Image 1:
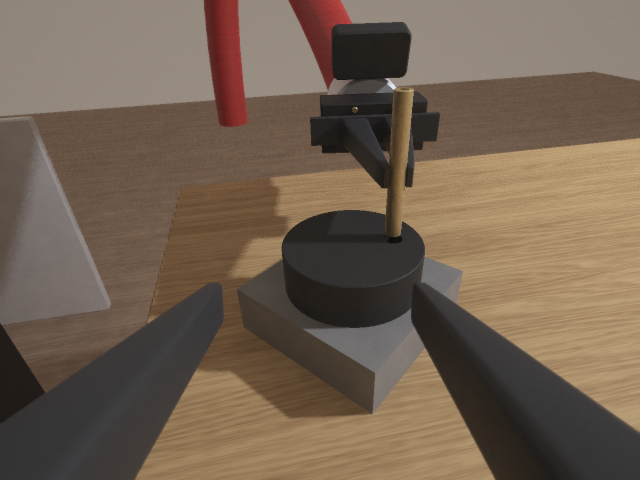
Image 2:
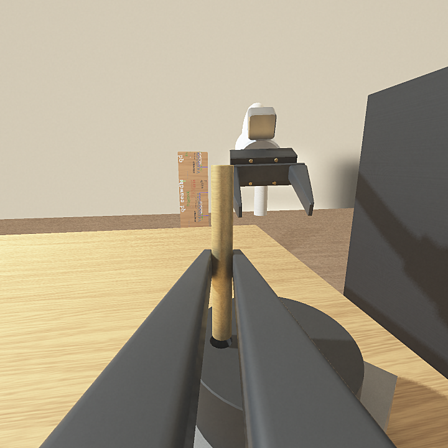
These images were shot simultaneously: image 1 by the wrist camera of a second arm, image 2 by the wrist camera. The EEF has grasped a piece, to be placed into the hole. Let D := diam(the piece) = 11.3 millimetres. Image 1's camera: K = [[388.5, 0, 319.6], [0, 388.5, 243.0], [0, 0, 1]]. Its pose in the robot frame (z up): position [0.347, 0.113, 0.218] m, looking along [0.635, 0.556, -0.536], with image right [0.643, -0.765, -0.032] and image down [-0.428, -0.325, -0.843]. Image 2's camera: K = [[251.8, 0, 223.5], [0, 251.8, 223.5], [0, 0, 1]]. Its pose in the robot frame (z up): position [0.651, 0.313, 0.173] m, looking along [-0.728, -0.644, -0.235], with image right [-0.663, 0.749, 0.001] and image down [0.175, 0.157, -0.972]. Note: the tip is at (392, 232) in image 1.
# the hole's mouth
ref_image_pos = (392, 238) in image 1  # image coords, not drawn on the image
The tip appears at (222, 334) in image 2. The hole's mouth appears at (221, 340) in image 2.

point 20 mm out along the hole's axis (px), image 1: (395, 213)
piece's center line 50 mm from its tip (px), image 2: (222, 252)
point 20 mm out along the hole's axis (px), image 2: (221, 310)
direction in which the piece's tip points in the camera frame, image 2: [0.00, 0.97, 0.24]
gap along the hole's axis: 4.6 mm
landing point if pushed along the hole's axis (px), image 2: (222, 340)
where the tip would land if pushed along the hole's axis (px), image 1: (392, 238)
